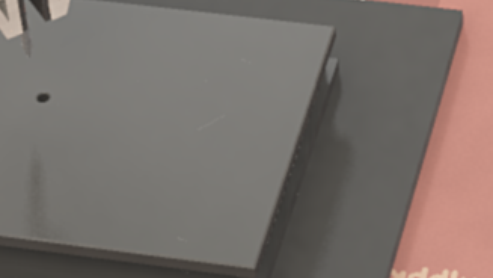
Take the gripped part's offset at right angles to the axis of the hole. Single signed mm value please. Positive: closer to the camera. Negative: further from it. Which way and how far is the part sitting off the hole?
-3.7

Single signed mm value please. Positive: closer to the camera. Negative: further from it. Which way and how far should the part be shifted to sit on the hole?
3.7

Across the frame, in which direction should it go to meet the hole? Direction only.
right

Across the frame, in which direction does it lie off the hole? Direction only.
left

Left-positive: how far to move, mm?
-1.4 mm
